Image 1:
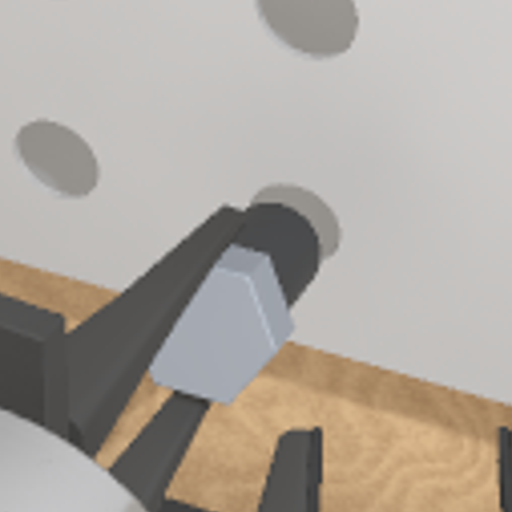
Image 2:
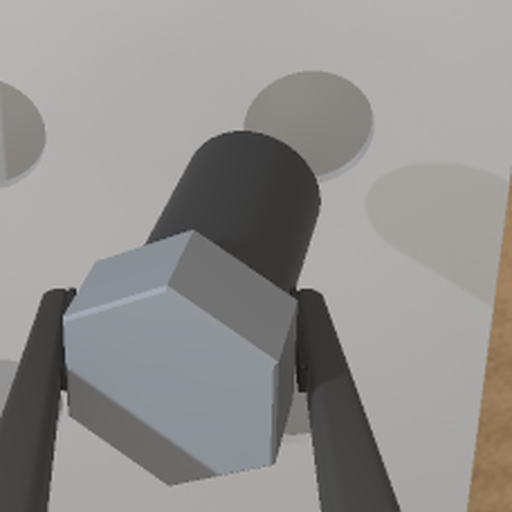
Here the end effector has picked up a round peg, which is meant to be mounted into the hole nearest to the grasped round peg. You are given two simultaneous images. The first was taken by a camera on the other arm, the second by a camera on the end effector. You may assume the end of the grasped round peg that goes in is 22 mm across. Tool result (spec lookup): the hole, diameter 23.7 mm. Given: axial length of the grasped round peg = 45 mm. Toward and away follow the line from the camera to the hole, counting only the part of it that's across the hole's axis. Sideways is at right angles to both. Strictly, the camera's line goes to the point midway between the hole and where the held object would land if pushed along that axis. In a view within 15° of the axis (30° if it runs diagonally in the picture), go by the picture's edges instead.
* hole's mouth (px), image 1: [293, 224]
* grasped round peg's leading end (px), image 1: [273, 250]
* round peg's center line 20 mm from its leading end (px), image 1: [243, 283]
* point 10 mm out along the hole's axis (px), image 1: [279, 250]
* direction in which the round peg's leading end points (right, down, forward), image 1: [0.24, -0.18, 0.95]
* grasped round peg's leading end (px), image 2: [251, 192]
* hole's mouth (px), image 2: [308, 129]
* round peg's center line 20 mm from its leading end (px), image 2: [219, 267]
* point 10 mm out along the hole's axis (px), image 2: [316, 159]
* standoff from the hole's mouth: 24.2 mm
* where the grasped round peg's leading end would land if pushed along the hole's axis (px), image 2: [239, 113]
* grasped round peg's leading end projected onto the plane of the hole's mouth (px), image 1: [310, 186]
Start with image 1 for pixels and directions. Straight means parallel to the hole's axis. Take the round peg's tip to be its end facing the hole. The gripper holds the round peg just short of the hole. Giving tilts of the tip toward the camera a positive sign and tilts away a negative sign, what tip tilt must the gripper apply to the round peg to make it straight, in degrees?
+18°
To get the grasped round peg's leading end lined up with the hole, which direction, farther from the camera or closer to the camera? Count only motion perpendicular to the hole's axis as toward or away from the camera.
farther
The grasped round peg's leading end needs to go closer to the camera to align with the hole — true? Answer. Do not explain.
no
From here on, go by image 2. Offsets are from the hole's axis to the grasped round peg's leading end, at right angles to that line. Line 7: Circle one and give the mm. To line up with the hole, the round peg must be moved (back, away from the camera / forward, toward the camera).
Back, away from the camera, 5.9 mm
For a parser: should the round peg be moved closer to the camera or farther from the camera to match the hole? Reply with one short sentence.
It should be moved farther from the camera.
